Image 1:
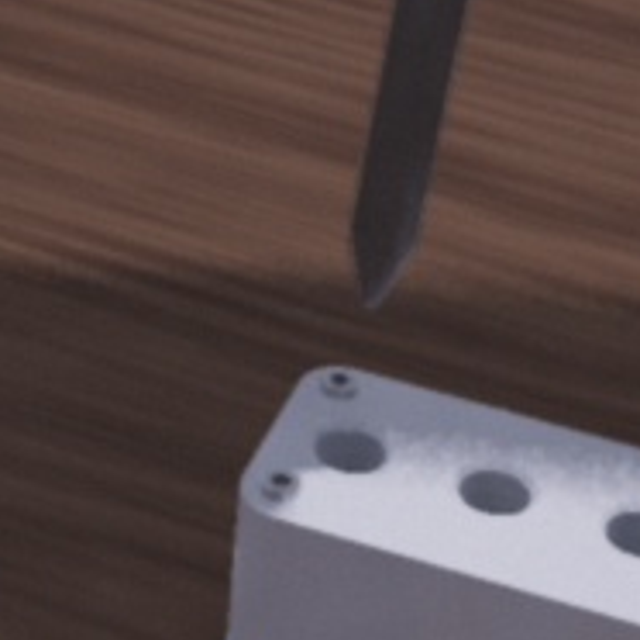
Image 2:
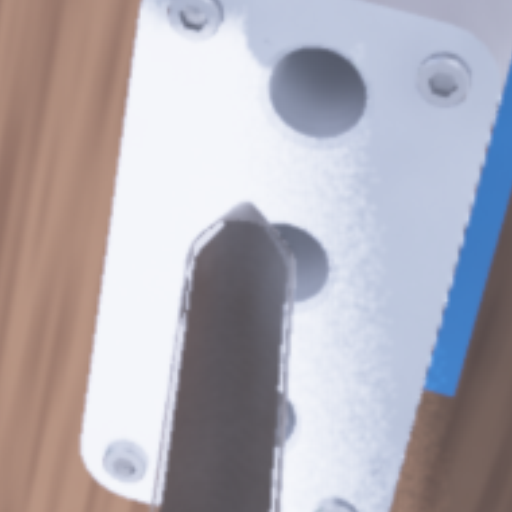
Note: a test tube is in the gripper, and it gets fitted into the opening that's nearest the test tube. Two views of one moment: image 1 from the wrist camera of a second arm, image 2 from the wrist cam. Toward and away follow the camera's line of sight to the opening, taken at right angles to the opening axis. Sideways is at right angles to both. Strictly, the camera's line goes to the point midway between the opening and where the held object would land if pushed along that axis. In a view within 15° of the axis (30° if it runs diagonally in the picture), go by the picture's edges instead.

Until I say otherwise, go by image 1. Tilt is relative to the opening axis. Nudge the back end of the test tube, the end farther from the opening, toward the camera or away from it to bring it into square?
Toward the camera

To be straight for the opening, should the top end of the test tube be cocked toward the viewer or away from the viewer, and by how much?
Toward the viewer, 10°

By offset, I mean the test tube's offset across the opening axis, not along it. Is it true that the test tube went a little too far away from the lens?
No

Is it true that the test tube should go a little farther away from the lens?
Yes

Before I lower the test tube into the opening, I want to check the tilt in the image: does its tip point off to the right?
No

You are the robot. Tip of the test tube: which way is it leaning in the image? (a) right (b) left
b
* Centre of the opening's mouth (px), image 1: (351, 447)
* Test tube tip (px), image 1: (368, 304)
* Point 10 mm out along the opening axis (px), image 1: (359, 385)
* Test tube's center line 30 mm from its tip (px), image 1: (417, 65)
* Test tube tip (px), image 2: (245, 211)
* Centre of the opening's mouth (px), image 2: (315, 97)
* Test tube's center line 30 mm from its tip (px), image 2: (223, 431)
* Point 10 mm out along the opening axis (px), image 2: (294, 144)
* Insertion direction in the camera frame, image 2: [0.18, -0.55, 0.82]
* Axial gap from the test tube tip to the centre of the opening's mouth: 23.3 mm
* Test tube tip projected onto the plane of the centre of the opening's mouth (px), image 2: (301, 94)
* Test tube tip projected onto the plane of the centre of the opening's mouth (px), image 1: (349, 453)

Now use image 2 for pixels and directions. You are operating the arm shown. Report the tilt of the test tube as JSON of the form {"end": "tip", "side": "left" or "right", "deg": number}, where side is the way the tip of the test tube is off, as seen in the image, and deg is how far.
{"end": "tip", "side": "left", "deg": 11}

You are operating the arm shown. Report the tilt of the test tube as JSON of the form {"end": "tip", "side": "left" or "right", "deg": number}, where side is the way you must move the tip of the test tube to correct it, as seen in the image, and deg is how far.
{"end": "tip", "side": "right", "deg": 11}
